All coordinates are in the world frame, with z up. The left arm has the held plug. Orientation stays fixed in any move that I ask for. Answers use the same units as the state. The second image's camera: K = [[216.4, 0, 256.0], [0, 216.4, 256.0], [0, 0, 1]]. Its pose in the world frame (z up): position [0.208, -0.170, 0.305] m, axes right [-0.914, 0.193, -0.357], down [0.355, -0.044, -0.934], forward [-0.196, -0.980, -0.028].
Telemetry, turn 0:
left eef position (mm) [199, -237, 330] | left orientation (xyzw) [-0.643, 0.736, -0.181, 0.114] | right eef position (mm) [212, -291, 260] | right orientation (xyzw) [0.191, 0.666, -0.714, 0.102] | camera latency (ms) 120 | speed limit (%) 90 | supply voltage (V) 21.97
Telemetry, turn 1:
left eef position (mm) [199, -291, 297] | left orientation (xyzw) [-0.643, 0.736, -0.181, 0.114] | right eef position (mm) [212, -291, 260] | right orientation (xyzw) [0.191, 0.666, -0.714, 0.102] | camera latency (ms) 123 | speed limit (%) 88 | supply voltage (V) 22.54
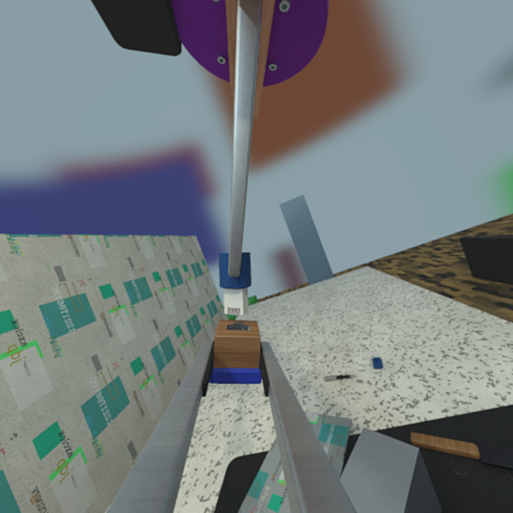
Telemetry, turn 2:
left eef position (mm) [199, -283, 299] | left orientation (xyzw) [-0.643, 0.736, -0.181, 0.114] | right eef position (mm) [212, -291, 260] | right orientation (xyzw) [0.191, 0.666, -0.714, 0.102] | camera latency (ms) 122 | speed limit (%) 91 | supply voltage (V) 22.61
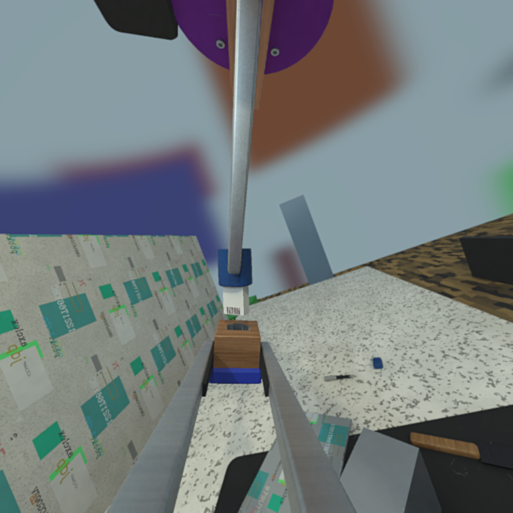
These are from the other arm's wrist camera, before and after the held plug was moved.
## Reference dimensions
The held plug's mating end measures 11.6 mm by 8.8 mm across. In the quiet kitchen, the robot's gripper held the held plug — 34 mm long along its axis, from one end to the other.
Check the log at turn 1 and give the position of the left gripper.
[199, -291, 297]
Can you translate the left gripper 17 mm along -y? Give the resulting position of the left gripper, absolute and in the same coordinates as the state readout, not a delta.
[199, -300, 299]
